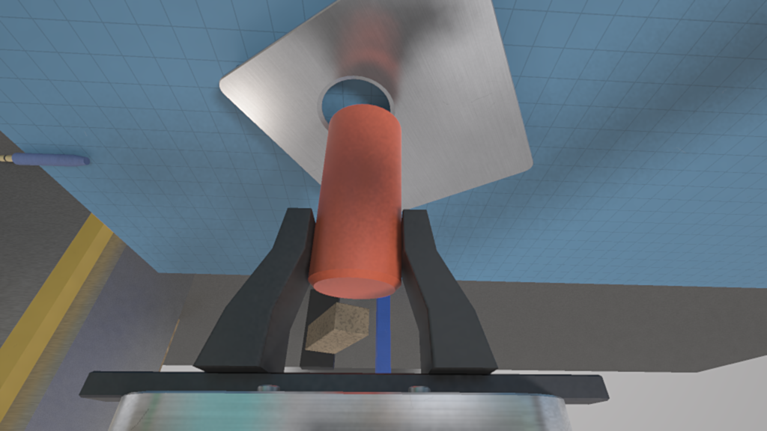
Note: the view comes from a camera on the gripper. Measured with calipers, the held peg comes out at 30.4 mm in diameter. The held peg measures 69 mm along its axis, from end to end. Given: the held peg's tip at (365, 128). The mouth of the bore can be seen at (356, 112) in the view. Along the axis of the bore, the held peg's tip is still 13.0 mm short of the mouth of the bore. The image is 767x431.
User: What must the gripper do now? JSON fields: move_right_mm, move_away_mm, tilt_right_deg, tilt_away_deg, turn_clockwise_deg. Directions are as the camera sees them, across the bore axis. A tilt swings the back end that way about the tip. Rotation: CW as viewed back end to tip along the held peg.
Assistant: {"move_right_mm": -4.5, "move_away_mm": 1.9, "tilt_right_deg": 0, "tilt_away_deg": -9, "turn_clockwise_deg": 0}

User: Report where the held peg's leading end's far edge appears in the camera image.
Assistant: (363, 148)

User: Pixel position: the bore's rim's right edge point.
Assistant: (390, 115)

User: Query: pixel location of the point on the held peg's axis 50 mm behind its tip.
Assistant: (358, 236)

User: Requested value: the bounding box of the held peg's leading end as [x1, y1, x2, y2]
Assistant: [334, 104, 396, 148]

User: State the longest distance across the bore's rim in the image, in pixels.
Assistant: 69 px

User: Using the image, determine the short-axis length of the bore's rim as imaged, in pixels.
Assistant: 58 px

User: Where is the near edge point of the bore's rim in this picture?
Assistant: (357, 80)

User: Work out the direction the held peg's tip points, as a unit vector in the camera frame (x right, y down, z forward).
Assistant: [0.02, -0.89, 0.46]

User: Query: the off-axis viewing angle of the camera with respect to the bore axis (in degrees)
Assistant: 36.2 degrees

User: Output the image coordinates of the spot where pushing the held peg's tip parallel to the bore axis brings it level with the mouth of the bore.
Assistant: (366, 109)
